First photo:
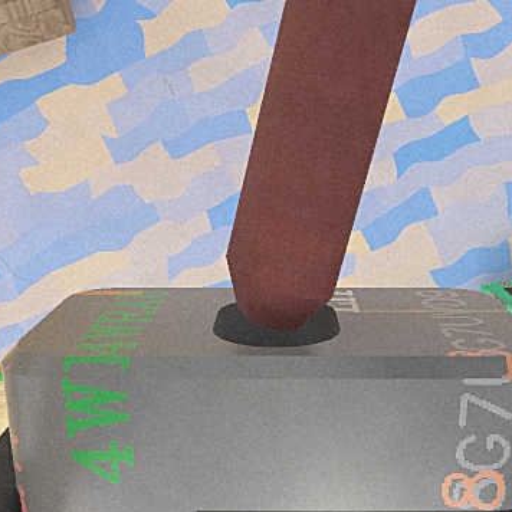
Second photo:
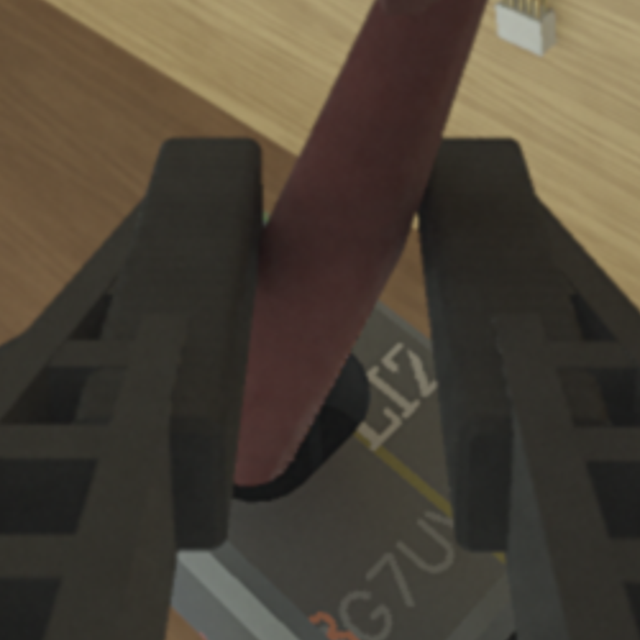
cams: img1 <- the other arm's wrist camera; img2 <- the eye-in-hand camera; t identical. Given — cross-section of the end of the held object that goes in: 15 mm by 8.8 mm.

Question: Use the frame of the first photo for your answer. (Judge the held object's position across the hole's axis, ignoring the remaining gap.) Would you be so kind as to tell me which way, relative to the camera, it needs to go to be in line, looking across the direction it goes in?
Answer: Away from the camera

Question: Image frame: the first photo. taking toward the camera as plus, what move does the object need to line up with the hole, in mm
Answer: -1.9 mm

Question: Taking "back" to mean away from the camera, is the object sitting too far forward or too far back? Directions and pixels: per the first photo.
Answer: too far forward

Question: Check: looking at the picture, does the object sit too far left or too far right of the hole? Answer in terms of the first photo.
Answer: Too far left

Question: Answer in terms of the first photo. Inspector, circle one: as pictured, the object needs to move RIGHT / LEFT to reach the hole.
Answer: Right

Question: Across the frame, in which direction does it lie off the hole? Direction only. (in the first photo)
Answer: left

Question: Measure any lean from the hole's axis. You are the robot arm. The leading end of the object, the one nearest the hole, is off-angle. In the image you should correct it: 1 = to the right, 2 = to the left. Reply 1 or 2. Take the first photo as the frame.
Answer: 1

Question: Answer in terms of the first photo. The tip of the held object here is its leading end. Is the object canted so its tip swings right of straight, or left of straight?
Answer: Left
